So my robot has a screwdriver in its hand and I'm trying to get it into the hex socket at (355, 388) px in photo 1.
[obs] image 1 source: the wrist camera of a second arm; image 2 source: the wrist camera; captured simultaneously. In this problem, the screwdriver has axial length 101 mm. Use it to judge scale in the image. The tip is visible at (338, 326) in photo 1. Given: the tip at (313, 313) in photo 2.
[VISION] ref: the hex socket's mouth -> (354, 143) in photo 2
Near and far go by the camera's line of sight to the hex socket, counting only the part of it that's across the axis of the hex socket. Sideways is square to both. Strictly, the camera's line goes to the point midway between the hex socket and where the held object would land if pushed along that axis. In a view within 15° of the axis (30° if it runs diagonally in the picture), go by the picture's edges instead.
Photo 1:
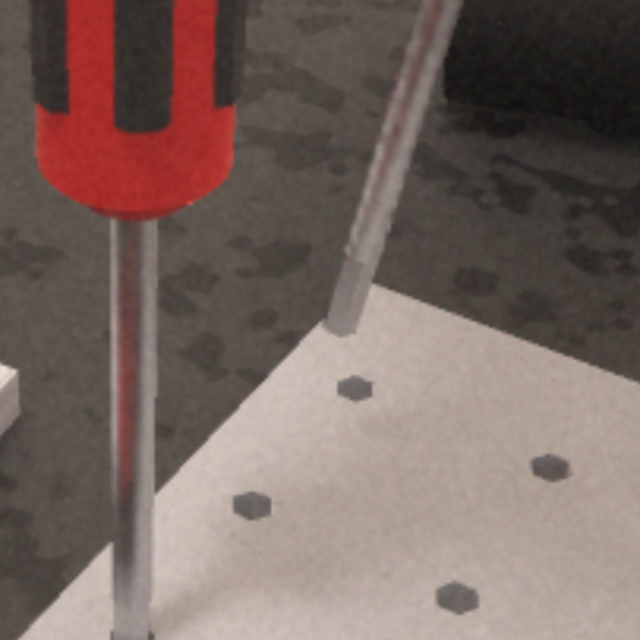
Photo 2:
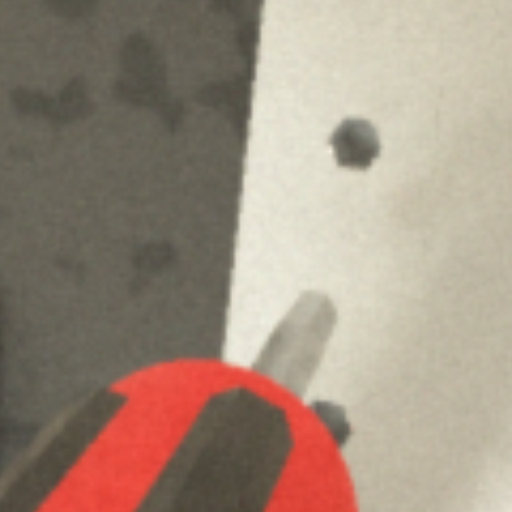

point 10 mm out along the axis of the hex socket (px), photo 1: (362, 312)
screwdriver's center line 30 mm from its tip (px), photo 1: (416, 77)
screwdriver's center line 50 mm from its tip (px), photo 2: (218, 491)
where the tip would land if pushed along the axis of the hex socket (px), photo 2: (369, 283)
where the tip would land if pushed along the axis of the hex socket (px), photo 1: (328, 450)
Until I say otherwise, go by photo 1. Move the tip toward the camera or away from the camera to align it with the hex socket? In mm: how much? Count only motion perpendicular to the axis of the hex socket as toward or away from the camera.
away, 10 mm
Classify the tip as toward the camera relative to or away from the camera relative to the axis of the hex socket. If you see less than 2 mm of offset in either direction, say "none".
toward
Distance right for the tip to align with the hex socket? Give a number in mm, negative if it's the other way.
+2
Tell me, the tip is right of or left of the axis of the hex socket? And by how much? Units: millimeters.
left, 2 mm
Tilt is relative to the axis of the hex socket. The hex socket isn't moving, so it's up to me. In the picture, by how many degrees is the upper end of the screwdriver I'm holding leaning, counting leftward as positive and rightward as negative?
-9°
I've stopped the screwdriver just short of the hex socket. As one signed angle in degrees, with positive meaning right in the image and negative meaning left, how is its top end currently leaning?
9°
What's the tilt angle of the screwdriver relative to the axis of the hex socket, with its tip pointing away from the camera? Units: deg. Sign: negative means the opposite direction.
+4
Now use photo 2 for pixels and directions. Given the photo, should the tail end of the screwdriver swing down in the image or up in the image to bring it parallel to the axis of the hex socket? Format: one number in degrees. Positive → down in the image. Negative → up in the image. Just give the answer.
-5
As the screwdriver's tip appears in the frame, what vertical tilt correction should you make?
Tip tilted down
